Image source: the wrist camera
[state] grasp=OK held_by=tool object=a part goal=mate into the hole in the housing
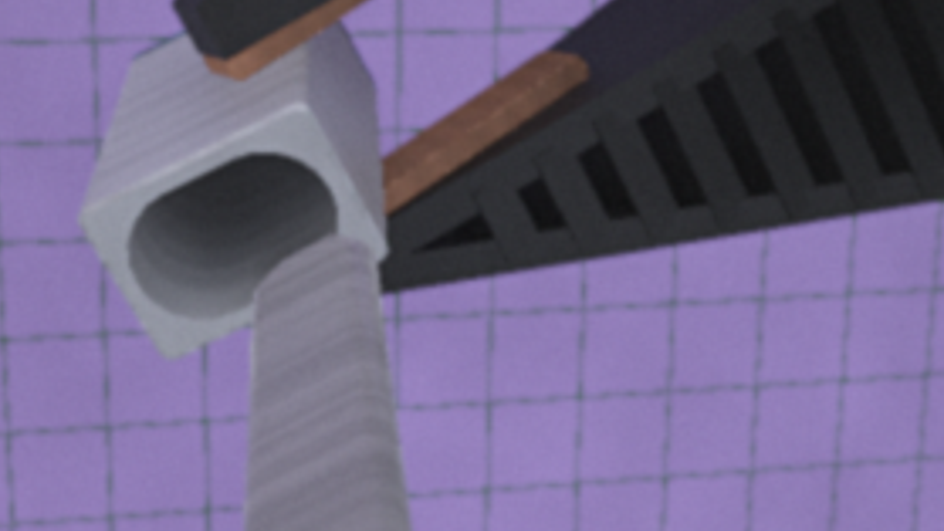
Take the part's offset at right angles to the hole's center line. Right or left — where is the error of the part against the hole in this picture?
Right
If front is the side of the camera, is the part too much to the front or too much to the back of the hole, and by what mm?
Too much to the front, 3 mm.
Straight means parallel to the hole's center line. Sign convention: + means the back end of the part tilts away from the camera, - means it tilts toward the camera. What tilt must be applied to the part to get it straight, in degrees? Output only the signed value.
+3
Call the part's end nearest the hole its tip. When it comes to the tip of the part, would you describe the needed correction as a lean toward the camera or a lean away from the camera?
Toward
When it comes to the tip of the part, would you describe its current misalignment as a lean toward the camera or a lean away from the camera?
Away
